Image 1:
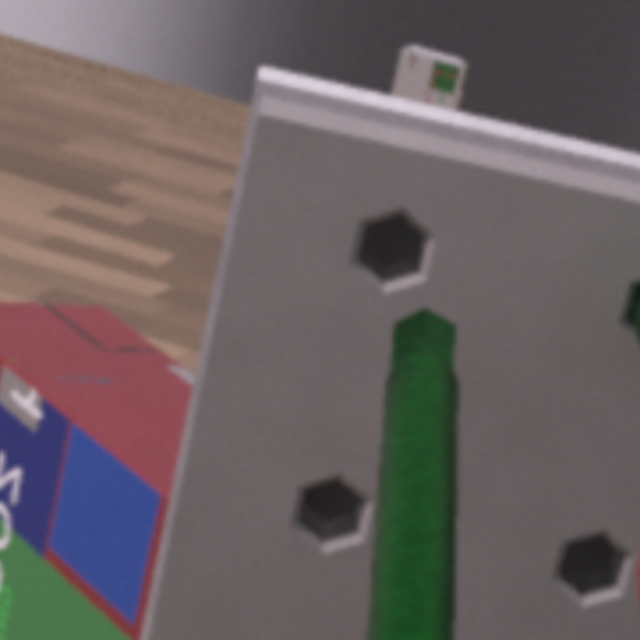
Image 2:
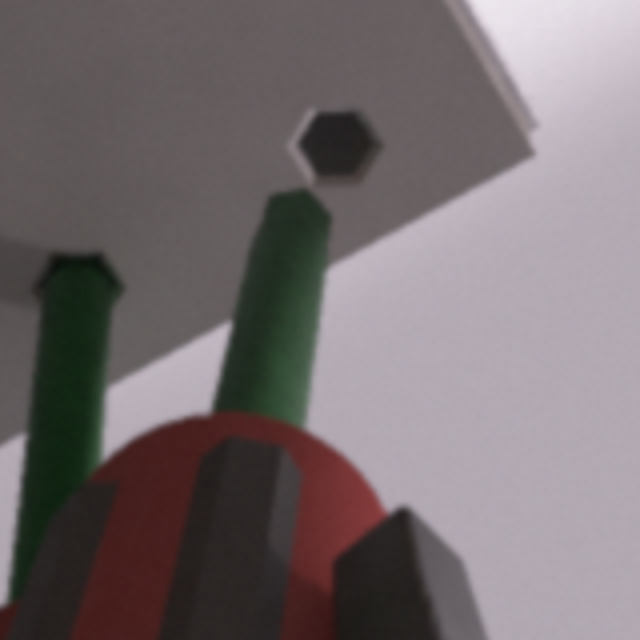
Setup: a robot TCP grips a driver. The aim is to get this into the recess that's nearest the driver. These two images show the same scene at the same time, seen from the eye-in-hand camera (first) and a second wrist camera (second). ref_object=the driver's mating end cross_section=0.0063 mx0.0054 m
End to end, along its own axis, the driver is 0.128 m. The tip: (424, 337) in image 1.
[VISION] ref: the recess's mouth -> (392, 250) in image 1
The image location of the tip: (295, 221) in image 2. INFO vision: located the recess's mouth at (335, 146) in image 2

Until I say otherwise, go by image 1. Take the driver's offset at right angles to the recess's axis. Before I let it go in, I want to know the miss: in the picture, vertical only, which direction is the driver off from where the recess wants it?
Down
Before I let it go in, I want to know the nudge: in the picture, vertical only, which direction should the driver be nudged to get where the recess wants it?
Up
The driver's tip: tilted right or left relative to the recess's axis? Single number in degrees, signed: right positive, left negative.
+2
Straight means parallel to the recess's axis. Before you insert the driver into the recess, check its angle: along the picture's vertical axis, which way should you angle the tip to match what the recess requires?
Down
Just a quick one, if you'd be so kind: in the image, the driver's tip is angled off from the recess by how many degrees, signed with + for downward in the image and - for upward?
-9°
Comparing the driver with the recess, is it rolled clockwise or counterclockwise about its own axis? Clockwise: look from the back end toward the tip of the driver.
counterclockwise
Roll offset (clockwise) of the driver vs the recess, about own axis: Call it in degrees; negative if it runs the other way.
-12
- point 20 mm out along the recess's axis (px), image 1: (394, 304)
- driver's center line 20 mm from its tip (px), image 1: (419, 440)
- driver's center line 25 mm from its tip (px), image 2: (279, 305)
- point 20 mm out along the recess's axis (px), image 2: (347, 234)
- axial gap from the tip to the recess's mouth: 18.6 mm
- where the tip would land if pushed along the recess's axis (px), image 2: (287, 139)
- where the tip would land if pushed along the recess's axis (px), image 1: (420, 285)
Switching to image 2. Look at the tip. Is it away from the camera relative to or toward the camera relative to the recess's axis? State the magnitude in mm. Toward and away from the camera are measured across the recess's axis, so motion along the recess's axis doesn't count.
1.1 mm toward
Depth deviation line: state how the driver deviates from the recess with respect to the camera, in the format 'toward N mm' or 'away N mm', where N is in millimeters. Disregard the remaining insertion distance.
toward 1.1 mm
